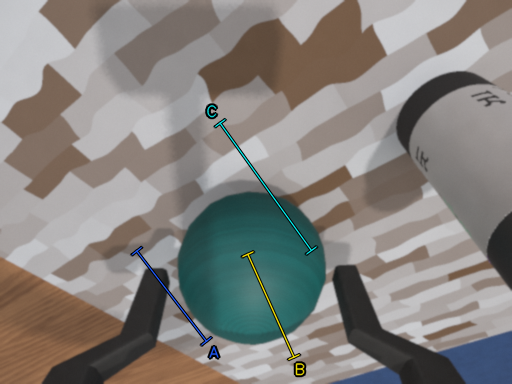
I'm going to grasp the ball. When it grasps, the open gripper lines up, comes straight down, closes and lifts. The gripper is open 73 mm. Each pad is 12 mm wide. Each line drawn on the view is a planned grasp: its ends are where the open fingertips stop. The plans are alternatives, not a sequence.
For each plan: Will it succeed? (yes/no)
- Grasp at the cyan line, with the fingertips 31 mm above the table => no
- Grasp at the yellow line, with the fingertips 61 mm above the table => no
